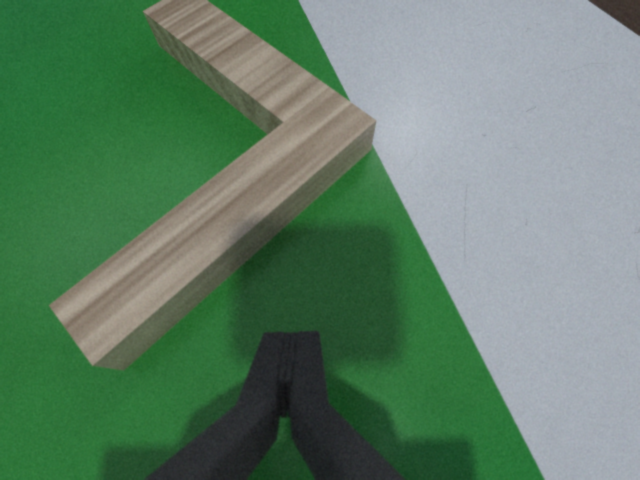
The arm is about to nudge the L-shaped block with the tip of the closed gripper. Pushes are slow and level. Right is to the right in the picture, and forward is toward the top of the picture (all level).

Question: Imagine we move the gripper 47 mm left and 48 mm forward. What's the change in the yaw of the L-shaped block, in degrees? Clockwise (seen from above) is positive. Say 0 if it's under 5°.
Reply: 21

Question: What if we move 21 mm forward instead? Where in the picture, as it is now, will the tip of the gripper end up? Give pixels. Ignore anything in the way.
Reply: (294, 281)

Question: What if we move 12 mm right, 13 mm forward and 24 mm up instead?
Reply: (333, 285)

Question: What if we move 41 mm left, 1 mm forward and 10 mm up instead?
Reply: (145, 338)
